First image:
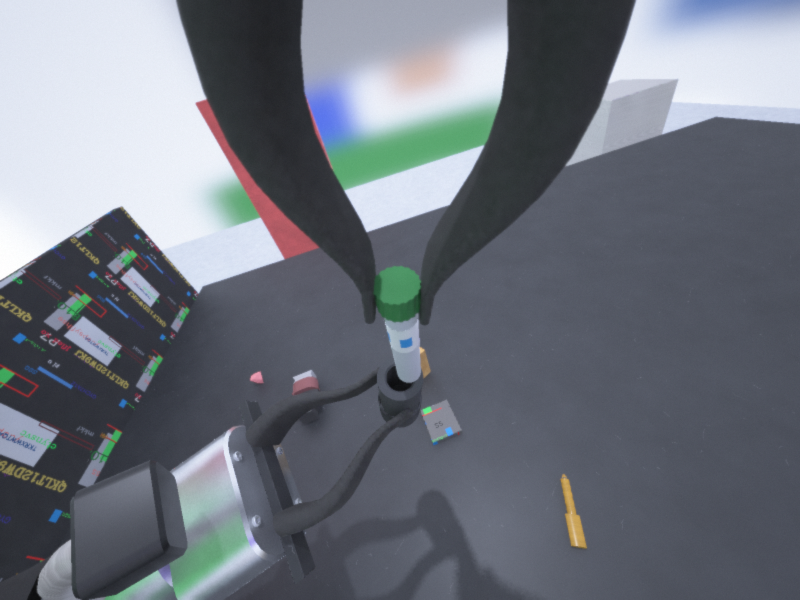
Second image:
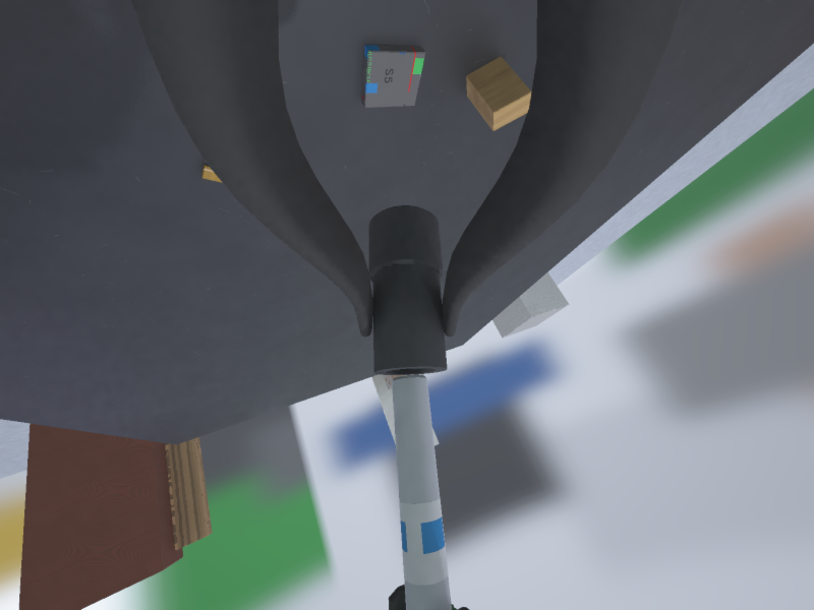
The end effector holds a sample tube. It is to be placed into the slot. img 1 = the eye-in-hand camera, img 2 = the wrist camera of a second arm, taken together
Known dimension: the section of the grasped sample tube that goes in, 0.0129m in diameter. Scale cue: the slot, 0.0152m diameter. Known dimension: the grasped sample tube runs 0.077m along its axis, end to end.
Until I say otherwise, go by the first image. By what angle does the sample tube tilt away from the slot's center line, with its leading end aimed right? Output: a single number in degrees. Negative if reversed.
4.7
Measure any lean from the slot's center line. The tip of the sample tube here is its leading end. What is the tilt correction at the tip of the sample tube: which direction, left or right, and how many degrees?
Left, 4.7°
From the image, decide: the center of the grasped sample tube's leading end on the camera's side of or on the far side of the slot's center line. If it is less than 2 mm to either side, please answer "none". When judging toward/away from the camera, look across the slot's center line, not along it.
far side
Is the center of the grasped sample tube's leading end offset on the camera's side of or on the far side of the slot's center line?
far side
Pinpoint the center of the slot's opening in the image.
[400, 377]
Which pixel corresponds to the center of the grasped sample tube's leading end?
[409, 371]
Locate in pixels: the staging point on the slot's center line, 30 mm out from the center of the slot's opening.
[400, 353]
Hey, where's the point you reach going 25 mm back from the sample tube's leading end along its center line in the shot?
[406, 352]
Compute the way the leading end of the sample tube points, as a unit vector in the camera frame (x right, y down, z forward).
[0.08, 0.56, 0.82]
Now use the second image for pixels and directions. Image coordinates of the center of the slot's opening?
[410, 371]
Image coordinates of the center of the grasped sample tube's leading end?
[409, 377]
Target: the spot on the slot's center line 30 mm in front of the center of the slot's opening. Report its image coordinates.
[415, 467]
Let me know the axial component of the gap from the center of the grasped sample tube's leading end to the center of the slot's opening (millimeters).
2
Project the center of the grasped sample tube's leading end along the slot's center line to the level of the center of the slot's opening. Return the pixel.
[409, 373]
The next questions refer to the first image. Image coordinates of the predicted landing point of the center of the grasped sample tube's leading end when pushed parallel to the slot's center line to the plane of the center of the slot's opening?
[409, 372]
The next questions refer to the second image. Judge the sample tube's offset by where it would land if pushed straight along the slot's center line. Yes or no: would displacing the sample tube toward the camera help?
Yes
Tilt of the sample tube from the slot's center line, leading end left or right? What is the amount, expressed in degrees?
2.3 degrees left
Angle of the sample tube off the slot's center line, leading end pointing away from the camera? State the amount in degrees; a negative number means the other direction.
4.1
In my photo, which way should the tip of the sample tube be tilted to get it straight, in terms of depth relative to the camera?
Toward the camera
